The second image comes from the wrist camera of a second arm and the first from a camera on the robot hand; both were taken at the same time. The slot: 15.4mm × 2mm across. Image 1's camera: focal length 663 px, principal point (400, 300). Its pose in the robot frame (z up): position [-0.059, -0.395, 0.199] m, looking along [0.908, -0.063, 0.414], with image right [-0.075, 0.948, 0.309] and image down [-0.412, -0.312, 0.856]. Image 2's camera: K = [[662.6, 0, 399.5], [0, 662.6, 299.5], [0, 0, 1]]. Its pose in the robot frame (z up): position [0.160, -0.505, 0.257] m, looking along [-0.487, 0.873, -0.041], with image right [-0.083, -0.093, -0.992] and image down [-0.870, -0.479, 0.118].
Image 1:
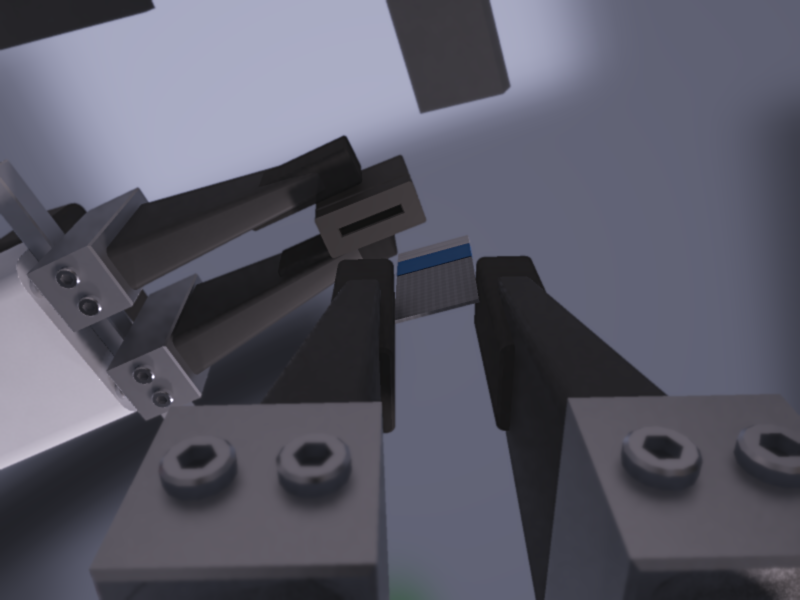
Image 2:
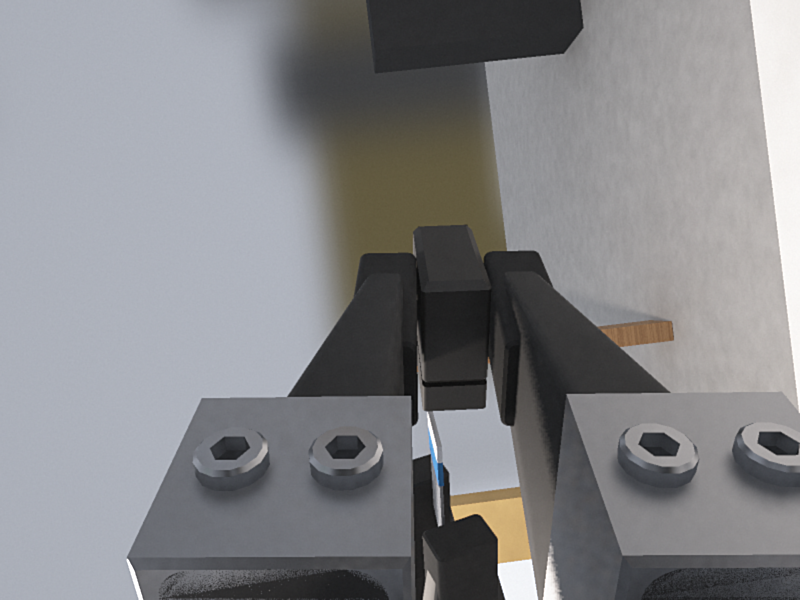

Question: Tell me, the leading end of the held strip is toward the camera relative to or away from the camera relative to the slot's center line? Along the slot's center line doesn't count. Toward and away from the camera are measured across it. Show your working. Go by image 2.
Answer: Image 2: tip at (434, 427), slot at (447, 369)
Image 1: tip at (433, 246), slot at (370, 220)
Let g be the gap along the axis, d the offset away from image 2's camera, and s the offset to the right in image 2
s ≈ -2.5 mm
In image 2 it looks 12.6 mm out along the axis: 0.82 g - 0.57 d - 0.01 s = 12.6
In image 1 it looks 11.6 mm across the axis (right is positive): 0.94 d - 0.33 s = 11.6
Solving: g = 23.3 mm, d = 11.5 mm
=> Away
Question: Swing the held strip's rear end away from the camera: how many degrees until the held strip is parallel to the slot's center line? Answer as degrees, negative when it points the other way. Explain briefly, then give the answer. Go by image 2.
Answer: Tip at (434, 427)
20 mm back along its center line: (438, 501)
If it were straight, that would be at (434, 495)
The difference has a component of 7.3 px toward the camera
At about 3.24 px/mm, that's 7.3 / 3.24 = 2.3 mm
Its rear end leans asin(2.3 / 20) = 7° that way, so its tip points away from the camera
=> 7
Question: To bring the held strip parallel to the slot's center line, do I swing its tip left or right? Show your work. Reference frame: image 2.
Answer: Tip at (434, 427)
20 mm back along its center line: (438, 501)
If it were straight, that would be at (434, 495)
The difference has a component of 4.0 px right
At about 4.36 px/mm, that's 4.0 / 4.36 = 0.9 mm
Its rear end leans asin(0.9 / 20) = 3° that way, so its tip points left
=> Right
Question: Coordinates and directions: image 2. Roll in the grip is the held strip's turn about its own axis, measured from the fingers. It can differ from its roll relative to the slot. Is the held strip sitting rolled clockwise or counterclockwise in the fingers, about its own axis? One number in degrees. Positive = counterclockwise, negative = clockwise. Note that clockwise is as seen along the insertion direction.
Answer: 16
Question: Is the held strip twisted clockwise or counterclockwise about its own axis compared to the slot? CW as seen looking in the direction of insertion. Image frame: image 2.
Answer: Clockwise
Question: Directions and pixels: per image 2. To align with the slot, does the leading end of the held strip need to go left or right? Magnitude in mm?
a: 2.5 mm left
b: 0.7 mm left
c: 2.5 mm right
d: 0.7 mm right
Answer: c
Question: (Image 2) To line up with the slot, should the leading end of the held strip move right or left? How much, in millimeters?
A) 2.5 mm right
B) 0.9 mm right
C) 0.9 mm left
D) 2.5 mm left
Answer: A
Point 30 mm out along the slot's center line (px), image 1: (379, 276)
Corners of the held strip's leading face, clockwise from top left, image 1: (398, 254), (468, 234), (469, 239), (399, 258)
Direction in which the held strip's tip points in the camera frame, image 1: [0.03, -0.47, 0.88]
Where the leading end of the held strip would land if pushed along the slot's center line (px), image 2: (434, 336)
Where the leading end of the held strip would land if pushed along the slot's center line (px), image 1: (419, 207)
